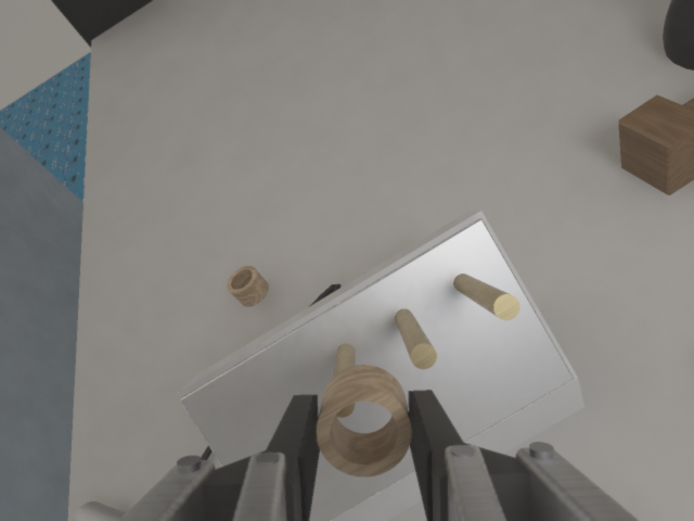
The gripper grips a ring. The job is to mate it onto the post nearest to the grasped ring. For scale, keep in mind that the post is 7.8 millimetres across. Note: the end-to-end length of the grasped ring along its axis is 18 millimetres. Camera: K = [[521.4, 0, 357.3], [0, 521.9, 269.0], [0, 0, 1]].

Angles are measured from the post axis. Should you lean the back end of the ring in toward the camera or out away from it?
toward

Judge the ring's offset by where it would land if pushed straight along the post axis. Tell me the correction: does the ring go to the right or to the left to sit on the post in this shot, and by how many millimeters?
To the left, 7 millimeters

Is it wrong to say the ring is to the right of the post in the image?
No

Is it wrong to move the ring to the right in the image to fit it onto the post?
Yes
